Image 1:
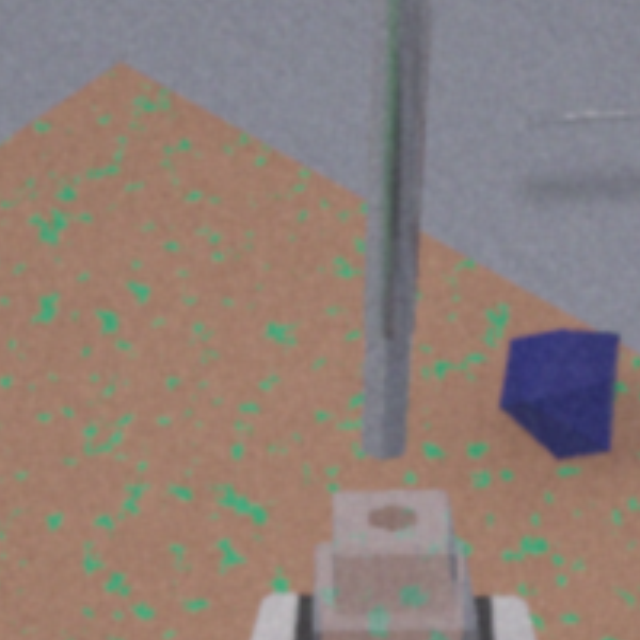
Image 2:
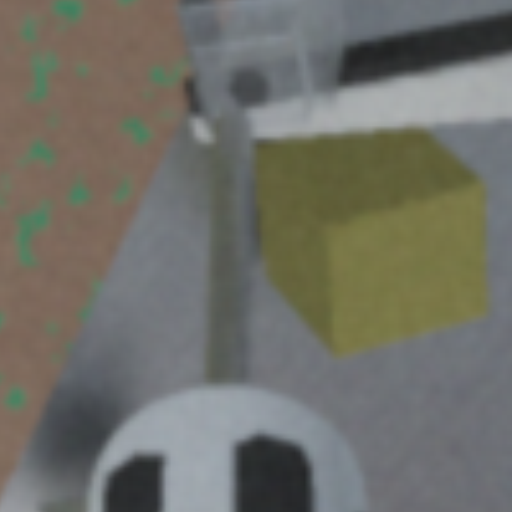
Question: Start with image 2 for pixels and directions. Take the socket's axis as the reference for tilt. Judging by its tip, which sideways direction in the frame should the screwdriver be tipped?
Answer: Right
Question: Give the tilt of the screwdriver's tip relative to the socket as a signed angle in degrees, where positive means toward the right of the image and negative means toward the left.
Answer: -5°
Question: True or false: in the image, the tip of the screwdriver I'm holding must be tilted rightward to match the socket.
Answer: True
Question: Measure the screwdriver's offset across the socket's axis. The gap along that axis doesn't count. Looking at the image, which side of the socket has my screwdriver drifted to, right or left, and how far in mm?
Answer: Left, 0.8 mm
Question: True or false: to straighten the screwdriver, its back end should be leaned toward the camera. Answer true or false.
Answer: false
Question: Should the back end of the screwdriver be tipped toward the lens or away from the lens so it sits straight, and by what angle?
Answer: Away from the lens, 4°
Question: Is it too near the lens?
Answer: No
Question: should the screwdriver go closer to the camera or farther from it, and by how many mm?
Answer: closer to the camera, 1.0 mm
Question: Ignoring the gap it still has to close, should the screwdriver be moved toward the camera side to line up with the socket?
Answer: Yes
